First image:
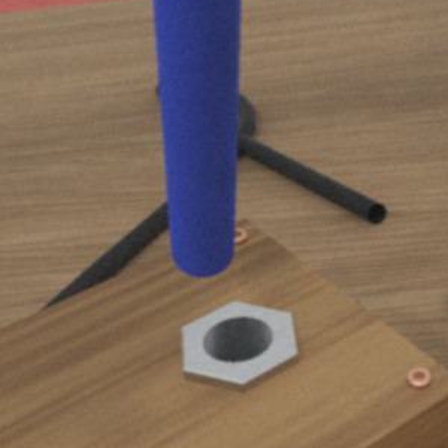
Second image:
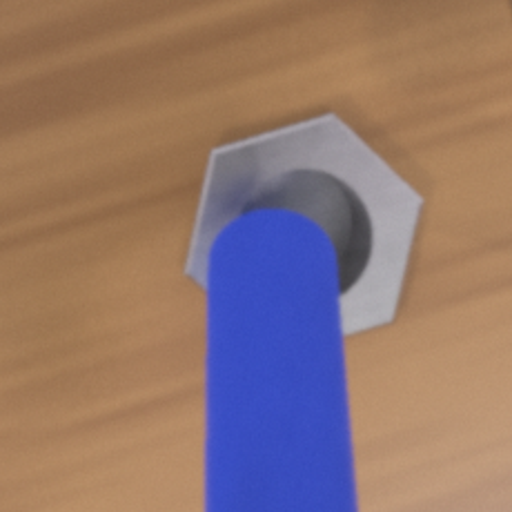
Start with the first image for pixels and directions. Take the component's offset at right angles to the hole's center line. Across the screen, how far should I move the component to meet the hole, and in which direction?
3.4 mm to the right

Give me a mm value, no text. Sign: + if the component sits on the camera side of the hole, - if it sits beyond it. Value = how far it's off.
1.5

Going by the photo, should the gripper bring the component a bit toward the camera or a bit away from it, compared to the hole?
A bit away from the camera, 1.5 mm.

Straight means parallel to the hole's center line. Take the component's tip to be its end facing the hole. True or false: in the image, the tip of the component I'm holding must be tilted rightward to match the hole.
True

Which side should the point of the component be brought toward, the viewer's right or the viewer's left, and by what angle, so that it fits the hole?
The viewer's right, 4°

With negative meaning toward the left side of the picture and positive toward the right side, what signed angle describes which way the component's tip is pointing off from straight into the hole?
-4°

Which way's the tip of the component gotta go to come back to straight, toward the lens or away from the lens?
Toward

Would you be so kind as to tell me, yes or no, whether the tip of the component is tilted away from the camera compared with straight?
Yes

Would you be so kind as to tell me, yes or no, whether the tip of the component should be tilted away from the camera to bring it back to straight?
No
